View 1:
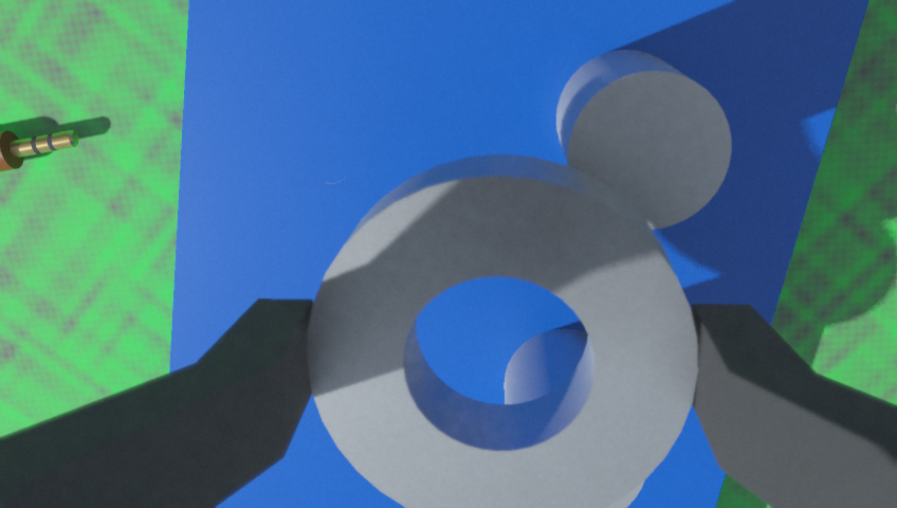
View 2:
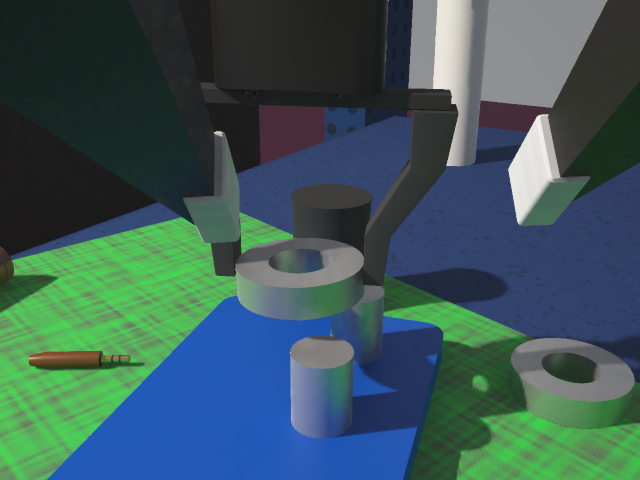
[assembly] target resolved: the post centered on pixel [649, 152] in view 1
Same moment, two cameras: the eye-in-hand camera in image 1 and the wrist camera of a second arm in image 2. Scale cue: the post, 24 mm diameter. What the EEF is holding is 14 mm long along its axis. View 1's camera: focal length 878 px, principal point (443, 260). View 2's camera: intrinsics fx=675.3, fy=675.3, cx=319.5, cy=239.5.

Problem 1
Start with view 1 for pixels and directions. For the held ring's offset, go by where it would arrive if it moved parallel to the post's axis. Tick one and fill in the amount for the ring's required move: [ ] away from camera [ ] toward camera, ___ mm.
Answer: Toward camera, 17.5 mm

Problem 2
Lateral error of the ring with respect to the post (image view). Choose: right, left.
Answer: Left

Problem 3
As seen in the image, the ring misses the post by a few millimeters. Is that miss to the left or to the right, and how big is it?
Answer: To the left, 27.4 mm

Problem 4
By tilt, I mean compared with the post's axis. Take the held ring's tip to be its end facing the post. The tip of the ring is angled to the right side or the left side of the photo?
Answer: It is angled to the right side.

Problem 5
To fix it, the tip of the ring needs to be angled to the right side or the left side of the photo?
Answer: It needs to be angled to the left side.
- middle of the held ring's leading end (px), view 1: (501, 327)
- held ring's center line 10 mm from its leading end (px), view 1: (499, 355)
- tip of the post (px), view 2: (357, 290)
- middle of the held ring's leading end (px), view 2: (301, 291)
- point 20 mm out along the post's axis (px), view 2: (358, 249)
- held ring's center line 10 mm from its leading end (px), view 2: (300, 268)
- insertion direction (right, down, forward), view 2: [-0.01, 0.93, 0.37]
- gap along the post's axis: 10.0 mm
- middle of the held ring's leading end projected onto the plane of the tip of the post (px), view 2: (301, 312)
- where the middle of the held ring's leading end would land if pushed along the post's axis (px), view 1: (501, 302)

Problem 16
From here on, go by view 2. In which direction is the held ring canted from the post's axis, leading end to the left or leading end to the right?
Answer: right
